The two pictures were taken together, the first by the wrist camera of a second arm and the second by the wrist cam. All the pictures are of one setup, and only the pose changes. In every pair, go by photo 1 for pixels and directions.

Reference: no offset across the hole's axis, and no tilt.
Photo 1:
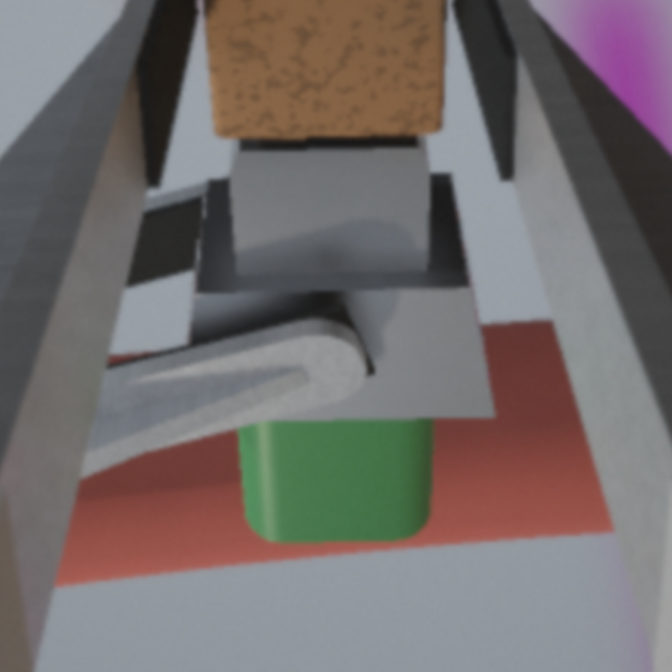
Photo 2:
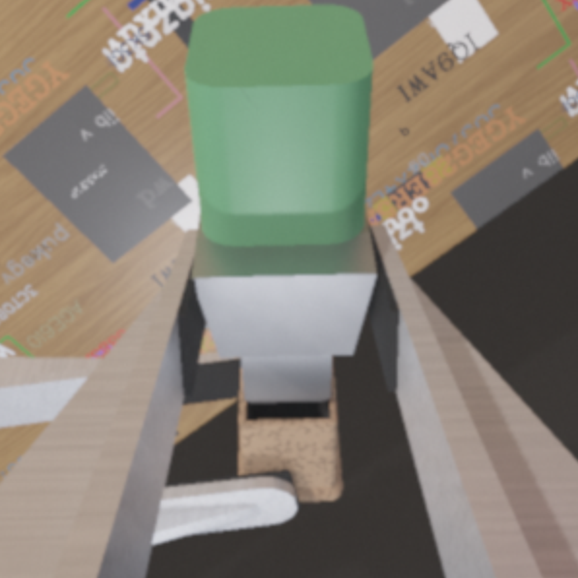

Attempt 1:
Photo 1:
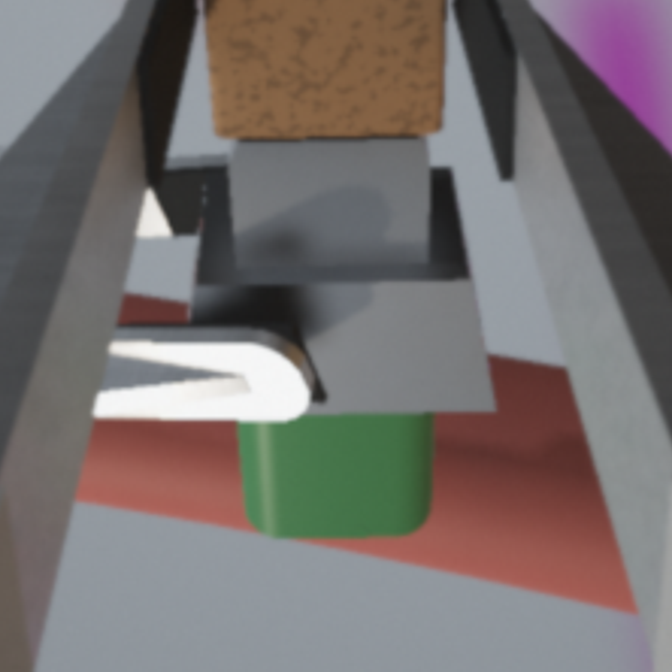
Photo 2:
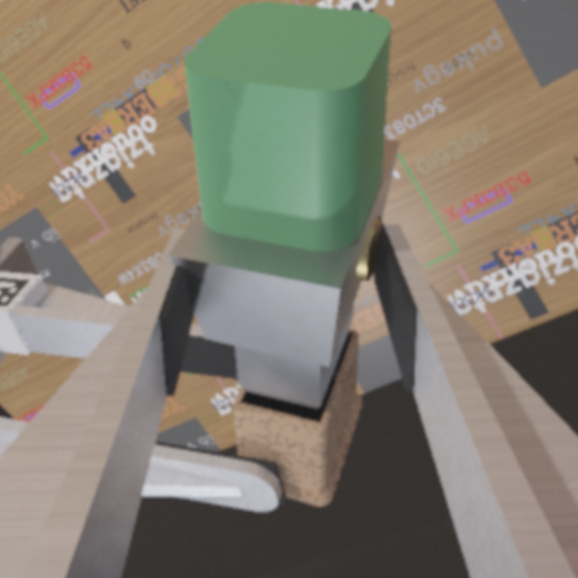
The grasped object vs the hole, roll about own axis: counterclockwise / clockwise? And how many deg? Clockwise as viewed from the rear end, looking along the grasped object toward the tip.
0.0°
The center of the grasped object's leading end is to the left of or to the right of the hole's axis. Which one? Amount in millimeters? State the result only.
0.0 mm
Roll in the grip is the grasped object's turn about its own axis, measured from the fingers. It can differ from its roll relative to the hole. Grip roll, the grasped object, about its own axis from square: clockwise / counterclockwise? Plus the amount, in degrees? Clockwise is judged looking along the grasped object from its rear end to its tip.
19.2° clockwise
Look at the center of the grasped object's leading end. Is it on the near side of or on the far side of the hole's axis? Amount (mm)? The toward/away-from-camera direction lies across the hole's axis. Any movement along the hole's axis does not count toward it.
0.0 mm
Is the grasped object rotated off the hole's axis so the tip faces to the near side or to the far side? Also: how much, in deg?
0.3° to the far side
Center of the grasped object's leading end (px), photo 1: [327, 104]

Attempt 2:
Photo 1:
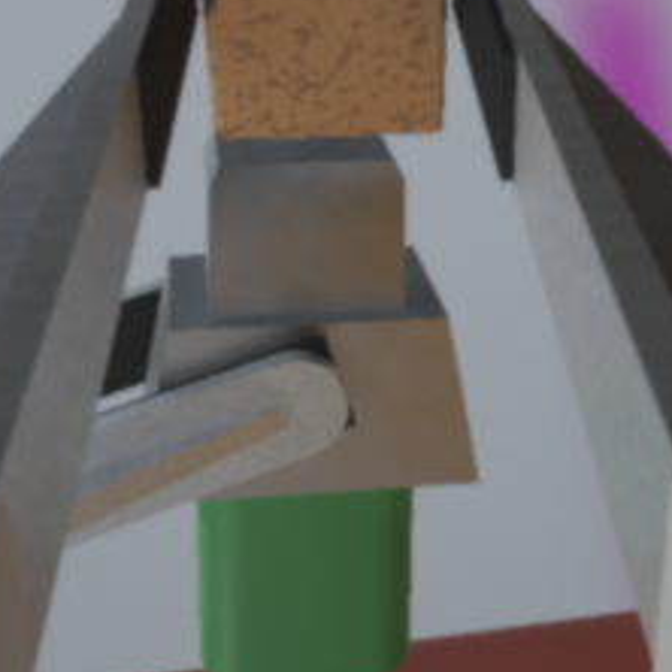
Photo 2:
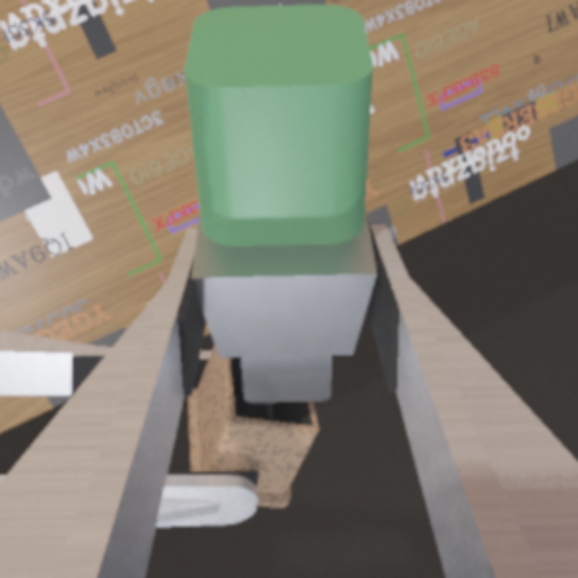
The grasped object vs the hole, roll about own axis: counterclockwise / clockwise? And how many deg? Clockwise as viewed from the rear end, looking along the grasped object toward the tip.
6.6° clockwise
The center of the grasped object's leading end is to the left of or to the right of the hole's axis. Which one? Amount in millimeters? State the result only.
3.7 mm left
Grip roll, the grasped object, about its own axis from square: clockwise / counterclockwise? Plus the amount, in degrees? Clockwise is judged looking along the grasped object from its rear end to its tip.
0.0°
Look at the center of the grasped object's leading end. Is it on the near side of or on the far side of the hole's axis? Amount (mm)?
0.8 mm to the far side
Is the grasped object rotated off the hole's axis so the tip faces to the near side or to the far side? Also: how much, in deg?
20.1° to the far side
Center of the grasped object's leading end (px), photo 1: [301, 143]

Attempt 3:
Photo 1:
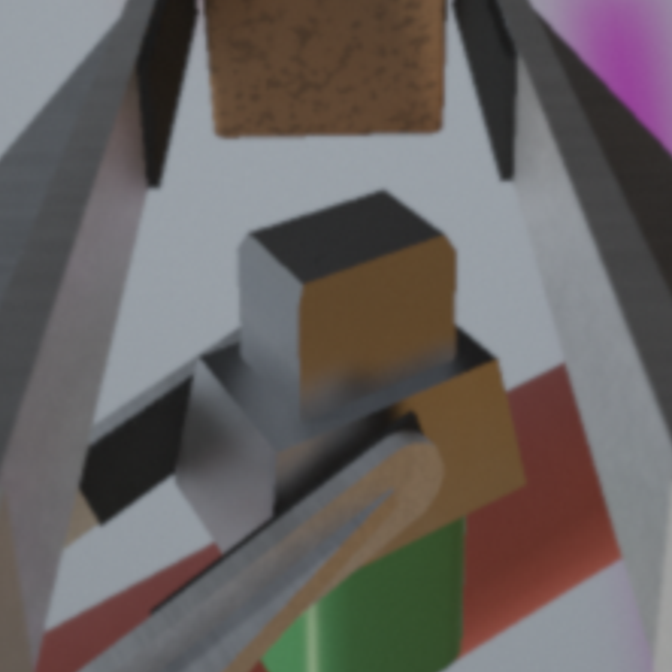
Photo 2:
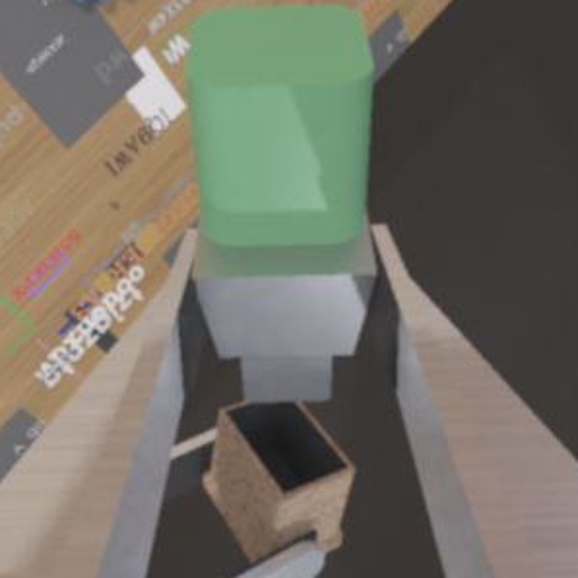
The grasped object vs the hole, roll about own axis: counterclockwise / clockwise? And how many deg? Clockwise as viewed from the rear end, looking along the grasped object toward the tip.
31.0° clockwise
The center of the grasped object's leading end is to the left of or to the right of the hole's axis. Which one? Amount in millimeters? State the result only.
2.1 mm right
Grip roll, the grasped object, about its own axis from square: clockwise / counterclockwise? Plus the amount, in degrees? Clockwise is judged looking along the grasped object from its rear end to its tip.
0.0°
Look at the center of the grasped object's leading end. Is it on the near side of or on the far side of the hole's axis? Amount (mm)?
2.3 mm to the near side
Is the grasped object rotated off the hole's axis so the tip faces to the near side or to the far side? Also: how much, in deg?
11.7° to the far side
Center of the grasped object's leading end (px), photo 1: [346, 233]

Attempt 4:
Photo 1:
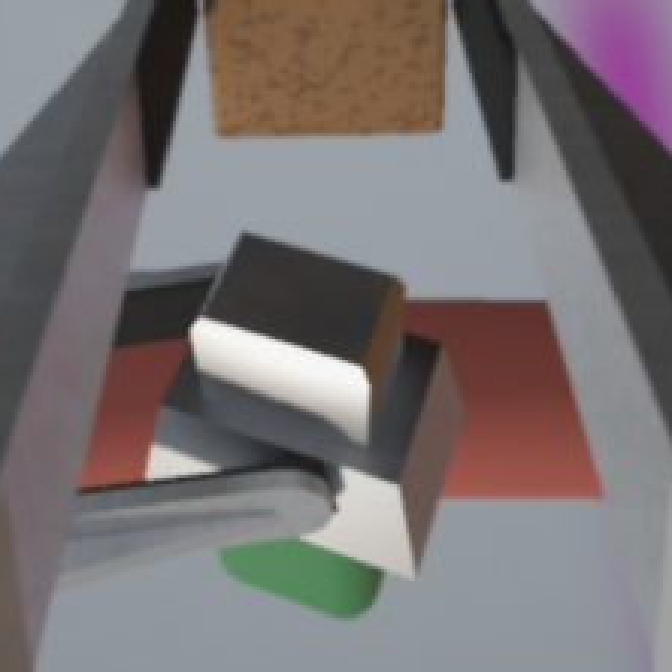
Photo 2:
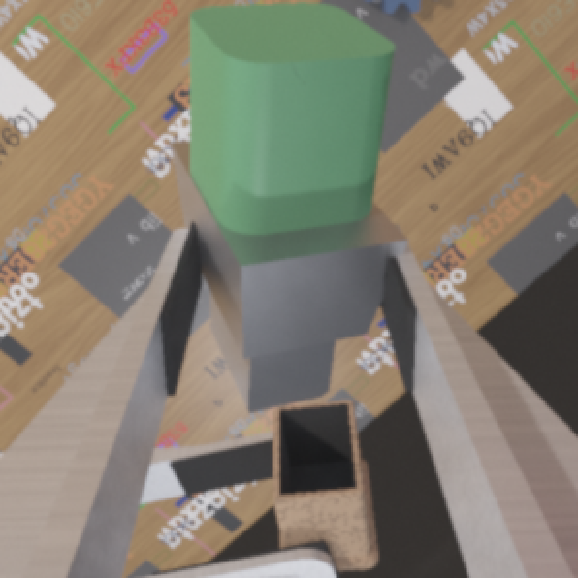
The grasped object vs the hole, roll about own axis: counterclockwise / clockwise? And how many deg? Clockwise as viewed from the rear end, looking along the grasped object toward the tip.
20.6° counterclockwise
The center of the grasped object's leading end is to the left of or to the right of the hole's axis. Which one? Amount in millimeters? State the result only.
4.8 mm left
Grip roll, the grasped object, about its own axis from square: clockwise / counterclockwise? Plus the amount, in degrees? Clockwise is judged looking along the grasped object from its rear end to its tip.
20.2° counterclockwise
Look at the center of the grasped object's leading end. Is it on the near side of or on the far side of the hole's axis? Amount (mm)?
7.0 mm to the near side
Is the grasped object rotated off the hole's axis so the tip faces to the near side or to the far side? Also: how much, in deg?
11.4° to the near side
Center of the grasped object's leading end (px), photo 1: [298, 296]

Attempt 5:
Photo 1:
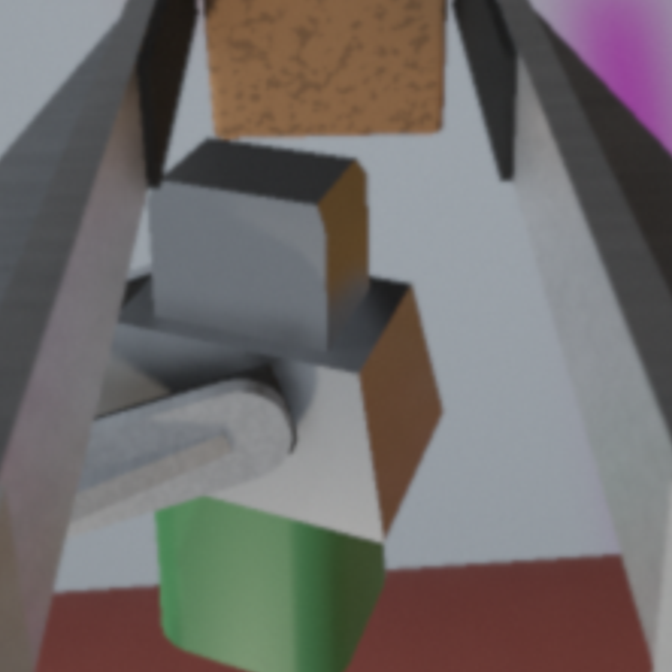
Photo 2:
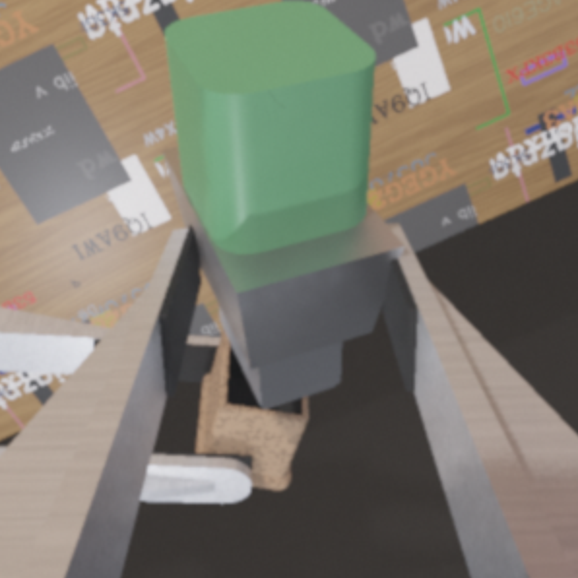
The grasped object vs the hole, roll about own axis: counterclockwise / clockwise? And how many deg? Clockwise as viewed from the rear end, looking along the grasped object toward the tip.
21.5° counterclockwise
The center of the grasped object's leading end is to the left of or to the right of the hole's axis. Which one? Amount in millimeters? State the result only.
9.6 mm left
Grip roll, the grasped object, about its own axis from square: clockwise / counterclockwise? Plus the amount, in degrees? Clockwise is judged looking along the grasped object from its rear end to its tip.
21.1° counterclockwise
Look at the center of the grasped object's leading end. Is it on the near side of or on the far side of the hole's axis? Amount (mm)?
0.4 mm to the far side
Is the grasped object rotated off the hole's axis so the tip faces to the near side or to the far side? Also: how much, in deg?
14.7° to the far side
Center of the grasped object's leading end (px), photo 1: [258, 168]
